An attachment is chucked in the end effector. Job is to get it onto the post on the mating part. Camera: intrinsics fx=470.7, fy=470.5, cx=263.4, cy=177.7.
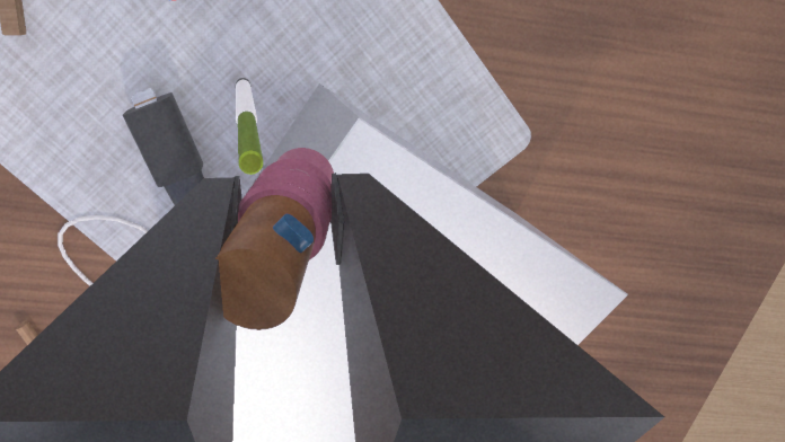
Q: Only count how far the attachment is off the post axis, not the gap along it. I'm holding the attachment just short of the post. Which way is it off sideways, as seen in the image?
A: Right.

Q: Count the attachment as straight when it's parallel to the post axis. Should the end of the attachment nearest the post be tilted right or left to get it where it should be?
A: left

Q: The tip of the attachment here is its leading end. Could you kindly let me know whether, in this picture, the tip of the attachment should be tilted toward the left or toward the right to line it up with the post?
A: The tip should be tilted toward the left.

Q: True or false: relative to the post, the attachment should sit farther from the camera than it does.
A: False

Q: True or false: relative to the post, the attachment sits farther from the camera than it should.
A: True

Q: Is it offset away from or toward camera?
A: Away
